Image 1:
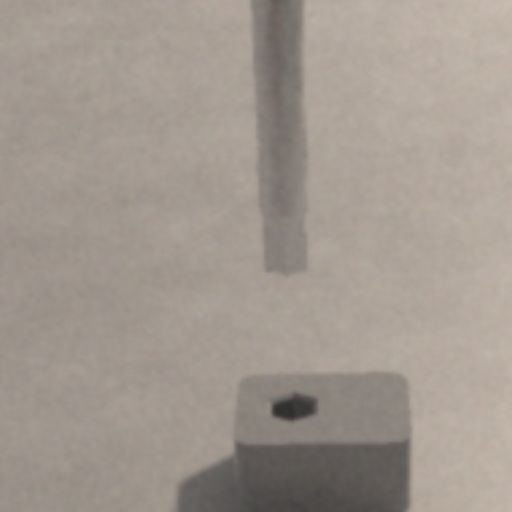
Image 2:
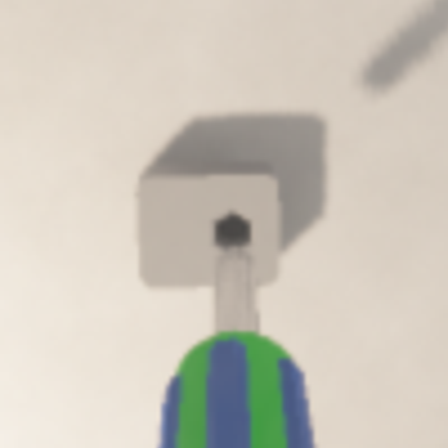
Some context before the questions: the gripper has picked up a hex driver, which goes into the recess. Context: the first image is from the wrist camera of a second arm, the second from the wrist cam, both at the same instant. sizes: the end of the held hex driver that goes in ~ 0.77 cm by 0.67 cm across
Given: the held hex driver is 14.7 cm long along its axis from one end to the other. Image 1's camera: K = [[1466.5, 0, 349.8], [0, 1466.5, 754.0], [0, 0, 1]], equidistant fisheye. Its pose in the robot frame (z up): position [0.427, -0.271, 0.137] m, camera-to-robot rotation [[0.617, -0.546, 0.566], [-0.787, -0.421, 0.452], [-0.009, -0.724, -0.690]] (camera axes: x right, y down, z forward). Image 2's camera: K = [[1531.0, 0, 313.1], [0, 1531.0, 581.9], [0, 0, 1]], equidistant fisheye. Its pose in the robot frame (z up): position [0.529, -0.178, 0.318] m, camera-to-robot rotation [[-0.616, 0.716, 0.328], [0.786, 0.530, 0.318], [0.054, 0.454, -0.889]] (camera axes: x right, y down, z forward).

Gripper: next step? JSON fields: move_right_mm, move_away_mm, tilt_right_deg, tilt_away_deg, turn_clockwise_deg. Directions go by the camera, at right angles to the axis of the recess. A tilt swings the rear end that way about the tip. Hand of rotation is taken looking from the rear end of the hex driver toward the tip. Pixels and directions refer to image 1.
{"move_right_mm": 0.2, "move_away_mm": 0.1, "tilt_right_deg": 0, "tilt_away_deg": 0, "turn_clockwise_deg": 0}
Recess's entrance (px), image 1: (292, 406)
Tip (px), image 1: (286, 267)
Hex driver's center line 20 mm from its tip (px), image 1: (282, 149)
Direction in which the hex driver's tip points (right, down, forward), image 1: [0.01, 0.73, 0.69]
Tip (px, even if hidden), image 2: (234, 264)
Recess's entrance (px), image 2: (233, 232)
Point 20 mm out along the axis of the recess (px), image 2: (233, 257)
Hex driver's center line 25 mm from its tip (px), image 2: (235, 302)
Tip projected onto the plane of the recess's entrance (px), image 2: (234, 231)
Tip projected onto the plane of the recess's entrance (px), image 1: (291, 406)
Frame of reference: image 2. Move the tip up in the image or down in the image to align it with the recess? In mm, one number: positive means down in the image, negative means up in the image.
0
